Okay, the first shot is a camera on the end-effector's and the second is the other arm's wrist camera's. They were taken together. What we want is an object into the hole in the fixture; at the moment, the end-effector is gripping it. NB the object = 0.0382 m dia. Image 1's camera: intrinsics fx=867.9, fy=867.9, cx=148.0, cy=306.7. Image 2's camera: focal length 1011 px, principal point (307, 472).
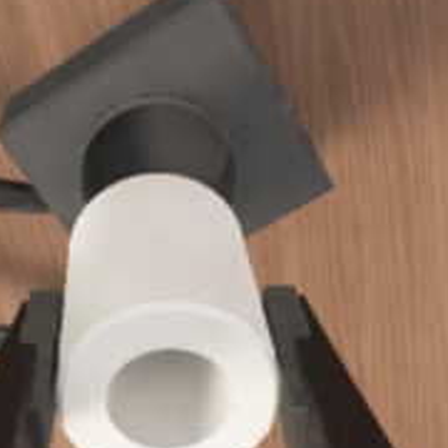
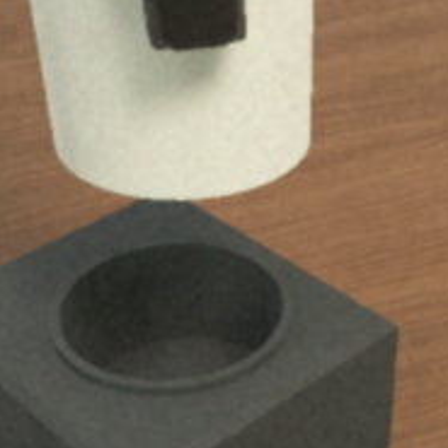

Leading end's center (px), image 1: (156, 254)

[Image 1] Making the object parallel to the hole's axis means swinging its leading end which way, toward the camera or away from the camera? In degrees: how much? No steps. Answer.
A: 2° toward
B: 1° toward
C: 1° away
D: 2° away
D
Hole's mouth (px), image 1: (158, 179)
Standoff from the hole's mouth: 32.1 mm
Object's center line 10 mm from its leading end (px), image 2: (179, 69)
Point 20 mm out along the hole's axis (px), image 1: (159, 211)

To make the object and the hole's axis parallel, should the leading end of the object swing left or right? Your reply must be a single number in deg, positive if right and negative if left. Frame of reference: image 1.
1

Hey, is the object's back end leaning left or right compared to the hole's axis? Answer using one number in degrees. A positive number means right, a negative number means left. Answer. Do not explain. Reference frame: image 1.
1
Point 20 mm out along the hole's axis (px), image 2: (158, 206)

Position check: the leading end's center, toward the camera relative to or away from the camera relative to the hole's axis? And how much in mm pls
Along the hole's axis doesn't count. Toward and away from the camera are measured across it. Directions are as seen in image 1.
5.1 mm away
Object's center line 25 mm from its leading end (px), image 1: (161, 314)
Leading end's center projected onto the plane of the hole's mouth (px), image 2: (201, 305)
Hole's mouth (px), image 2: (171, 306)
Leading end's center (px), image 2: (183, 135)
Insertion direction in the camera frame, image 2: [0.01, 0.69, 0.73]
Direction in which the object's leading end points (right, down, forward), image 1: [-0.03, -0.52, 0.85]
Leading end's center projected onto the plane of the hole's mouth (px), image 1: (155, 198)

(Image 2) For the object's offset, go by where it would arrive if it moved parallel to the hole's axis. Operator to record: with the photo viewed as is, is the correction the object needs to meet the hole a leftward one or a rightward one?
Leftward
